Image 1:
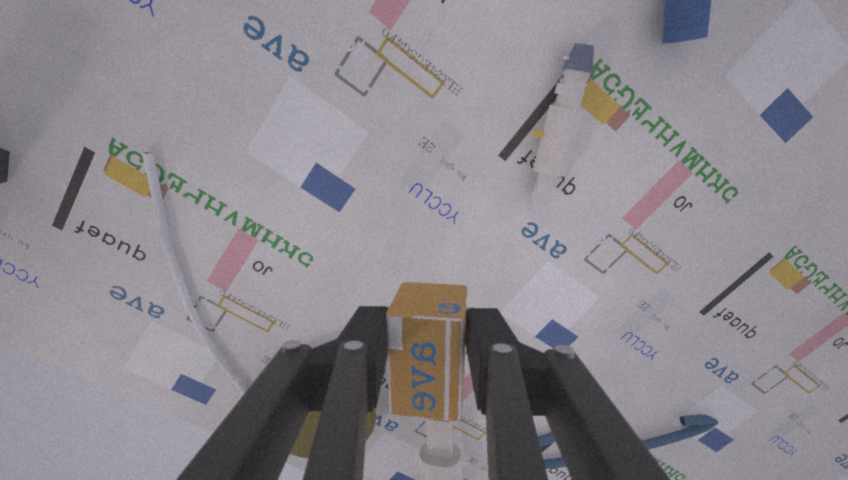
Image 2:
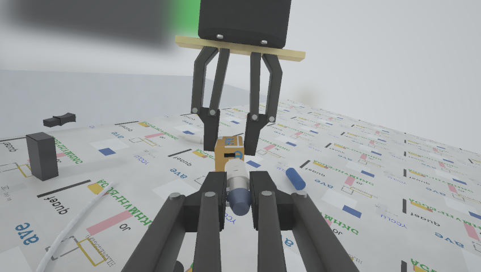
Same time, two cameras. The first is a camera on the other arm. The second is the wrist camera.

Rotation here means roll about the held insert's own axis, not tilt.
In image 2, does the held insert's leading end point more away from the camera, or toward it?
away
